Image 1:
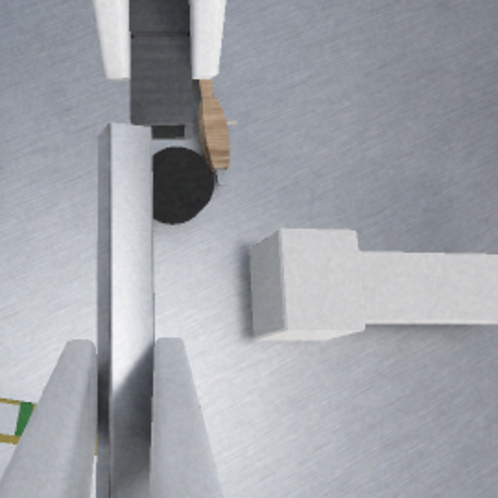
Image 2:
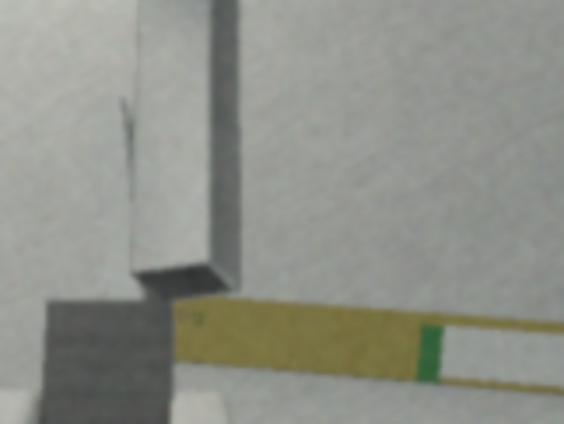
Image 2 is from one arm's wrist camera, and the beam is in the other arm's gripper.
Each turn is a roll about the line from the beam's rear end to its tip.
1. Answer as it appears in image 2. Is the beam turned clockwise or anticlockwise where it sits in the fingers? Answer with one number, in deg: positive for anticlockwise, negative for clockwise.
21
